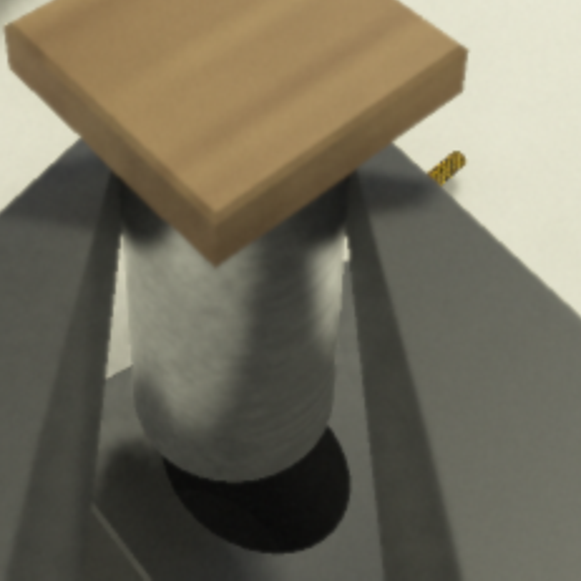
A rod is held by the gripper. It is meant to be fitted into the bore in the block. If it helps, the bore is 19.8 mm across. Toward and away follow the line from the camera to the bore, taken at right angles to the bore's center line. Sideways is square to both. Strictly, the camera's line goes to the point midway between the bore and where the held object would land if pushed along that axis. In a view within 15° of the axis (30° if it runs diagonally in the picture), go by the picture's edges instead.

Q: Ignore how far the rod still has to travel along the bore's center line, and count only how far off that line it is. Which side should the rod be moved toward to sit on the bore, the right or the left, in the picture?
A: right
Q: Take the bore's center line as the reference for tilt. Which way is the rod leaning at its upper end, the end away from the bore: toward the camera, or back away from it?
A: Toward the camera
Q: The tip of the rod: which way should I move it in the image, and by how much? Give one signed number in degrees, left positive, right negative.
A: 13°
